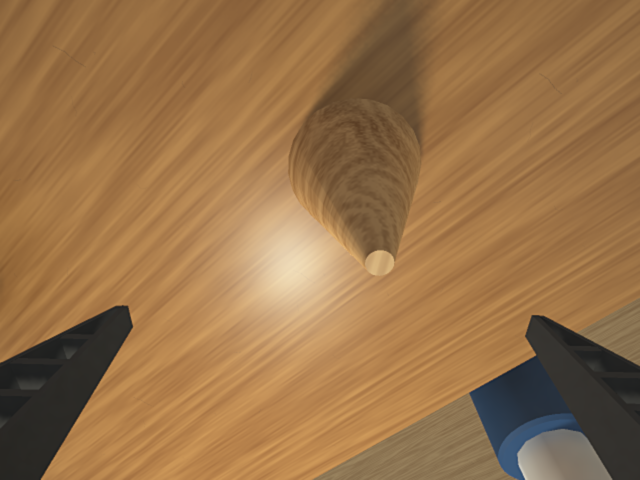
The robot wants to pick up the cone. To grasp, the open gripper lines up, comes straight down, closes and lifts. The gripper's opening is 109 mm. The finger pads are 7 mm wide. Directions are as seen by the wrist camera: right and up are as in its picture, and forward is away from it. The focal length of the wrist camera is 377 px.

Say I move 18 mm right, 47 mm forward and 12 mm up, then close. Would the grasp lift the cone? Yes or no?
No

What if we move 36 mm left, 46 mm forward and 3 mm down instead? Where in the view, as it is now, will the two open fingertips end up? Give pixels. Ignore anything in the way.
(96, 301) and (372, 308)

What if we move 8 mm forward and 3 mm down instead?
(144, 321) and (512, 329)

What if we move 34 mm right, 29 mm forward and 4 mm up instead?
(270, 287) and (579, 294)

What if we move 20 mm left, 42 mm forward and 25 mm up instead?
(131, 229) and (415, 236)
